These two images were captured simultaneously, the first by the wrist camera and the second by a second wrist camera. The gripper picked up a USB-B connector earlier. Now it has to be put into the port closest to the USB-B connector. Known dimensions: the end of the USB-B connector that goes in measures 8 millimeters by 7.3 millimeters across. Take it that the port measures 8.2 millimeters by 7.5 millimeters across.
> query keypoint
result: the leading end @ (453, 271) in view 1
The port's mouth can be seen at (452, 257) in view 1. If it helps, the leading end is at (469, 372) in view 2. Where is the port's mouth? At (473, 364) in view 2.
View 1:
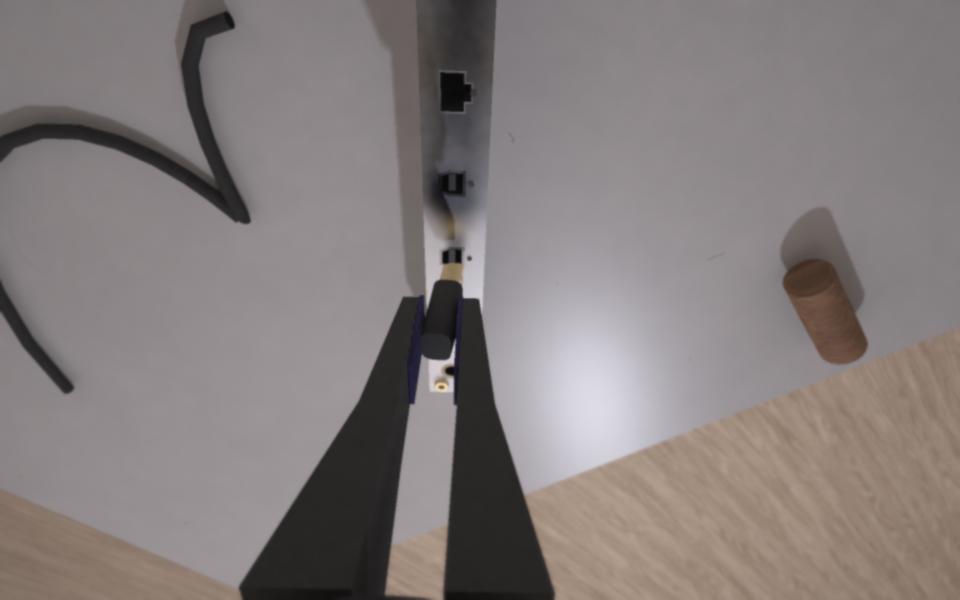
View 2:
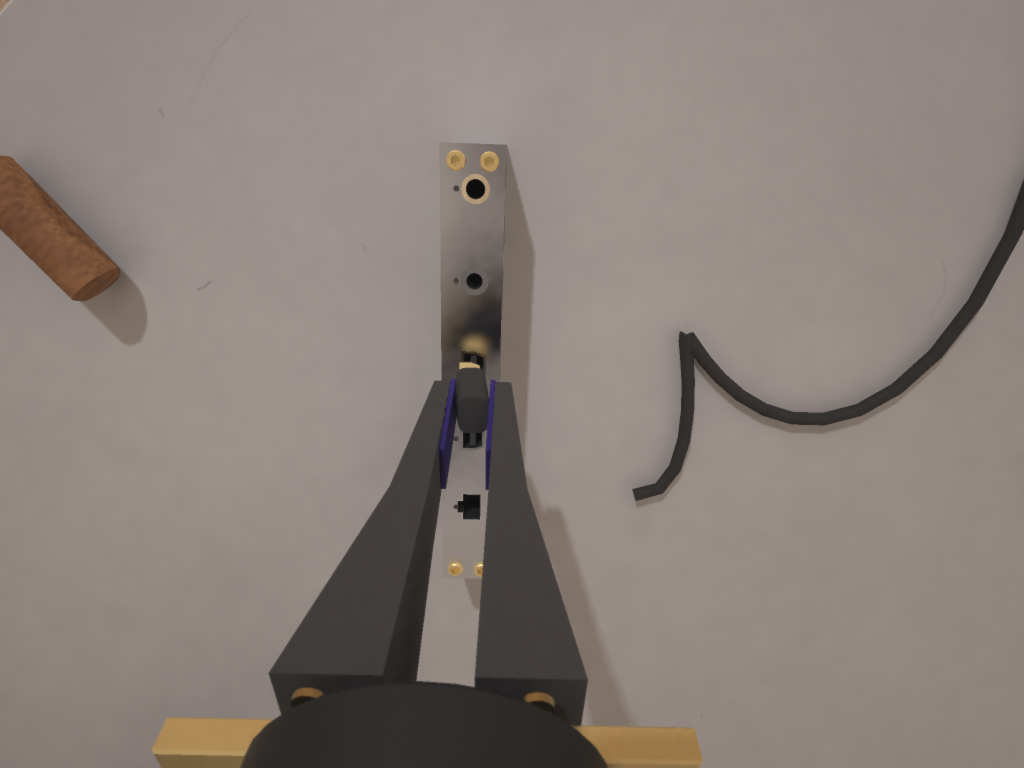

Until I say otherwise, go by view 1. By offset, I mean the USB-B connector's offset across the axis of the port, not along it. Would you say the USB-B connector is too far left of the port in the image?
No
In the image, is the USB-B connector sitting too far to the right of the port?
Yes
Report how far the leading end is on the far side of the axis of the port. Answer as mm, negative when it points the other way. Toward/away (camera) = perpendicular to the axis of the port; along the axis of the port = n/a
-0.4
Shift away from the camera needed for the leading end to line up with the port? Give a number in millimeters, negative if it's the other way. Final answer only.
+0.4
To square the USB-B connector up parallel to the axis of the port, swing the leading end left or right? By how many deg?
left, 6 degrees
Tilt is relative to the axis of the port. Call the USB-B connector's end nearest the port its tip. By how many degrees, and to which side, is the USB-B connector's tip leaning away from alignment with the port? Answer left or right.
6 degrees, right
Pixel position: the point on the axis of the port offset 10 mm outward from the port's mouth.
(450, 274)
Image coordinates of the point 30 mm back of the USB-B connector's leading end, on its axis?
(440, 329)
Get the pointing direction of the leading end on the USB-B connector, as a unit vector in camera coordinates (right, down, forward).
[0.11, -0.66, 0.74]
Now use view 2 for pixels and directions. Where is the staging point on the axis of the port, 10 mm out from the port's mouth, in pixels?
(471, 373)
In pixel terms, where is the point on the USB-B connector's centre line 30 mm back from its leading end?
(472, 404)
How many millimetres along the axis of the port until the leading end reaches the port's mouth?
8.4 mm
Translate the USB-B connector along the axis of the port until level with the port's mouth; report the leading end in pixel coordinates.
(470, 364)
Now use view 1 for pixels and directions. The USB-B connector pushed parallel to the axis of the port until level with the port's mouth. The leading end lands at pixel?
(454, 257)
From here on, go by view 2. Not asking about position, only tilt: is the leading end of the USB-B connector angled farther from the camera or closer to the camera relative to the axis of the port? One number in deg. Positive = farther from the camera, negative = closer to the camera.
+1
